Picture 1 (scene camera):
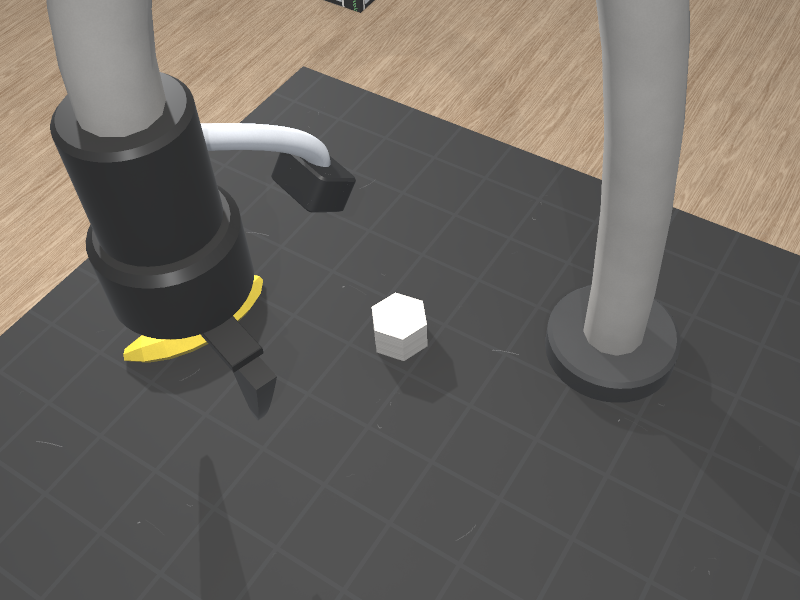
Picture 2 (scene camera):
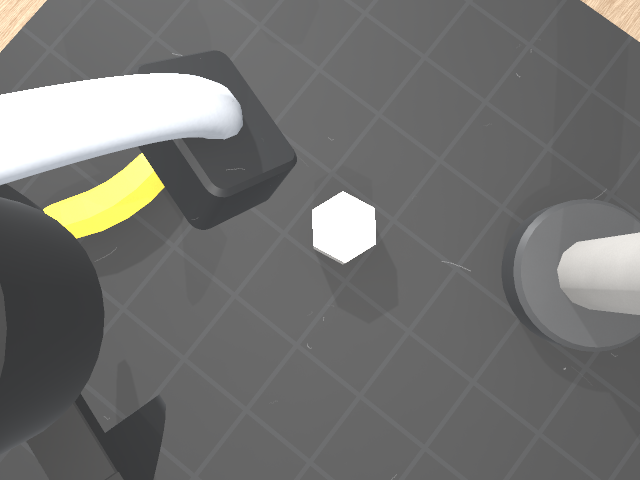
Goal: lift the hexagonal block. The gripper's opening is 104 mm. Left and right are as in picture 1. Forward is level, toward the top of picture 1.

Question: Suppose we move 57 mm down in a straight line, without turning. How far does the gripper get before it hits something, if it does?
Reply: About 34 mm
